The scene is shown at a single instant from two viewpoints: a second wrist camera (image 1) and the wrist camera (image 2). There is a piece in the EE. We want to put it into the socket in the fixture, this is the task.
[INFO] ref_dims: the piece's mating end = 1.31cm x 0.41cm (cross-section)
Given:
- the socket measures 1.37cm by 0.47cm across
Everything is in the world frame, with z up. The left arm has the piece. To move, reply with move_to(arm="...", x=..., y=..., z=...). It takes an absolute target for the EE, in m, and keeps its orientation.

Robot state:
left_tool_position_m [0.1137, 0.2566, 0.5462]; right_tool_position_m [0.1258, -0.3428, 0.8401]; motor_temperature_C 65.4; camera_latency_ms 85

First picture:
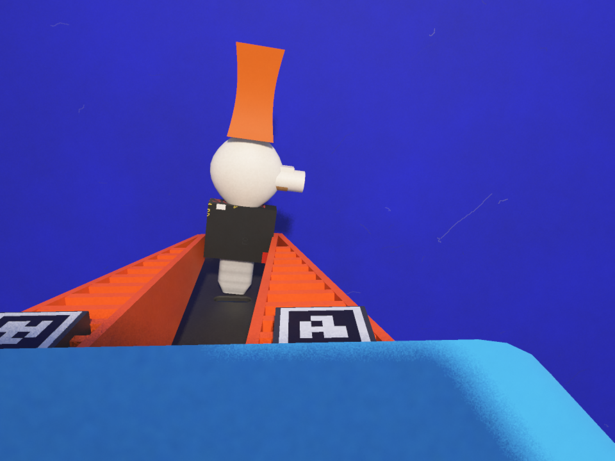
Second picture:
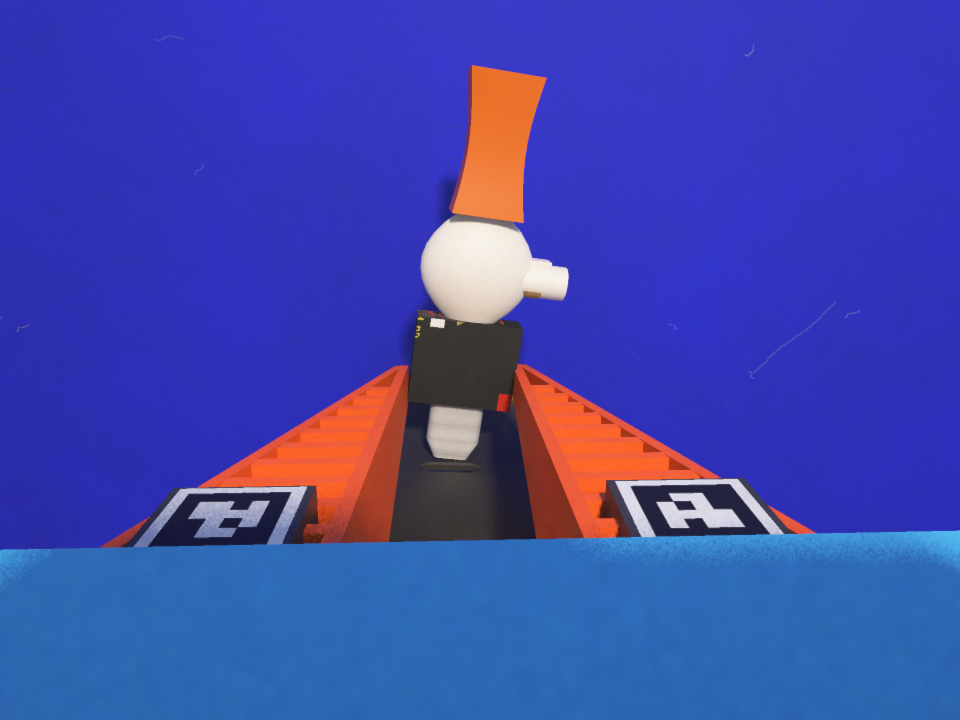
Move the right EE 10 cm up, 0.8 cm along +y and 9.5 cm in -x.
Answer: move_to(arm="right", x=0.0308, y=-0.3348, z=0.9401)
